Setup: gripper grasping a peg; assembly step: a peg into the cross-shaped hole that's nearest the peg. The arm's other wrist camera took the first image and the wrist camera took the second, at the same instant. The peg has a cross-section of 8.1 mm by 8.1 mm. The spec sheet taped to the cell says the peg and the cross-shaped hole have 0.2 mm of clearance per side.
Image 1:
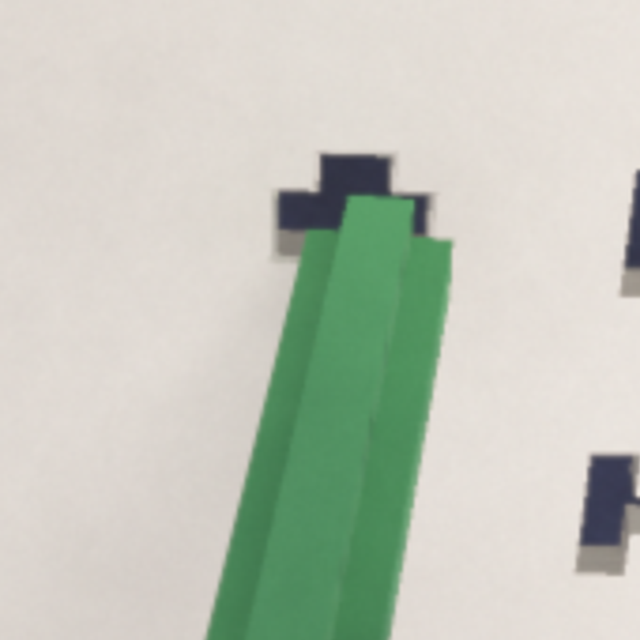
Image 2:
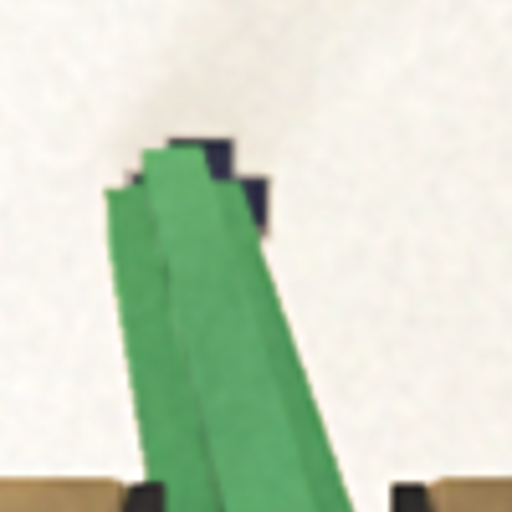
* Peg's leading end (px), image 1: (379, 262)
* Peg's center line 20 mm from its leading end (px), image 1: (334, 473)

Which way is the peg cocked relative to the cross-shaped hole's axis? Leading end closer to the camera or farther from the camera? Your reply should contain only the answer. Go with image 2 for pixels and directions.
Farther
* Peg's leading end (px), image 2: (172, 212)
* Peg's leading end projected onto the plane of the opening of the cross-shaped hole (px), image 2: (175, 198)
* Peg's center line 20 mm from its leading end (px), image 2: (200, 323)
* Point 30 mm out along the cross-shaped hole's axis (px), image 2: (165, 398)
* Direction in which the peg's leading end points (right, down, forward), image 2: [-0.14, -0.31, 0.94]
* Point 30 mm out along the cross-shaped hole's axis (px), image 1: (365, 543)
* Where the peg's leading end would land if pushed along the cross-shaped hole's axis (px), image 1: (377, 237)
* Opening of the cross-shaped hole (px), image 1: (353, 227)
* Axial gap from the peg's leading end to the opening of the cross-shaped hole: 2.7 mm
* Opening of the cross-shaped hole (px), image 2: (198, 208)

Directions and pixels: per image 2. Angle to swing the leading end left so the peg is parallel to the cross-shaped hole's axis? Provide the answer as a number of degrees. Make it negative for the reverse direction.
-8

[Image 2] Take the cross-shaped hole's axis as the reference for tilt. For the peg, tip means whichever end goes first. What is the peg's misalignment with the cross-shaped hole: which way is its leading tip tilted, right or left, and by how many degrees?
Left, 8 degrees

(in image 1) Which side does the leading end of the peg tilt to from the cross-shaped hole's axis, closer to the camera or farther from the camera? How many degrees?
1° closer
